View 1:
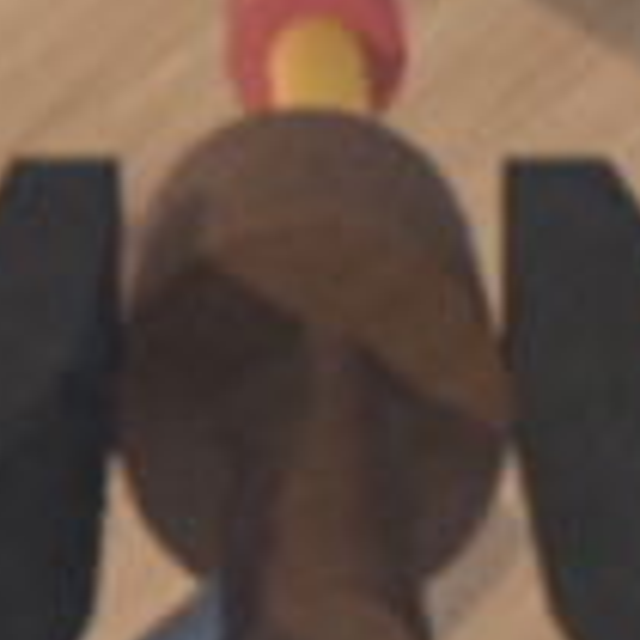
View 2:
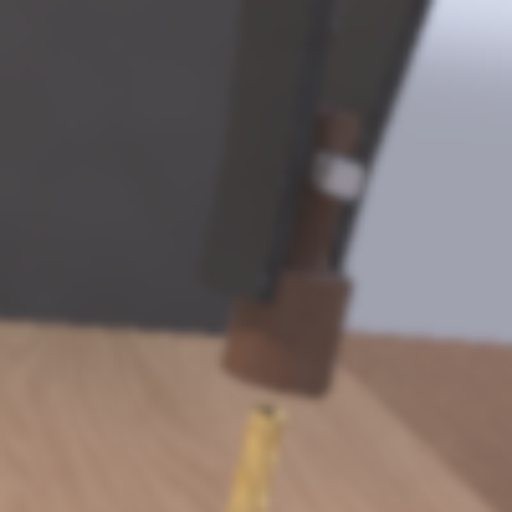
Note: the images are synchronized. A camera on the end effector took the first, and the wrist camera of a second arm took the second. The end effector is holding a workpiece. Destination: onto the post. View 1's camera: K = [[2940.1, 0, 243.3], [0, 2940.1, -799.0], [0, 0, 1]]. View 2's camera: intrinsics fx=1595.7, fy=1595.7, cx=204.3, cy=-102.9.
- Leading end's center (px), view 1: (304, 278)
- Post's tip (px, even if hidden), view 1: (332, 241)
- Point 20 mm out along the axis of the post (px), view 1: (347, 410)
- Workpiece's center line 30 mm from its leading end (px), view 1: (321, 577)
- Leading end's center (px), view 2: (274, 381)
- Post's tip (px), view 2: (269, 406)
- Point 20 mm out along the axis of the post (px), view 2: (302, 266)
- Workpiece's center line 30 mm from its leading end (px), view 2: (322, 171)
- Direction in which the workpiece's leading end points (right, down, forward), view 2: [-0.23, 0.97, -0.09]
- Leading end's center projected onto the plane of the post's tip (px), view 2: (267, 408)
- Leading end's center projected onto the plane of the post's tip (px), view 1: (302, 250)

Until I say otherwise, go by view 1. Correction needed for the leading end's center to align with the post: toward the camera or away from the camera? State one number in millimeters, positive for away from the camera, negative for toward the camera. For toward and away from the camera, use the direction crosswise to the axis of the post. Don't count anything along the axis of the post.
0
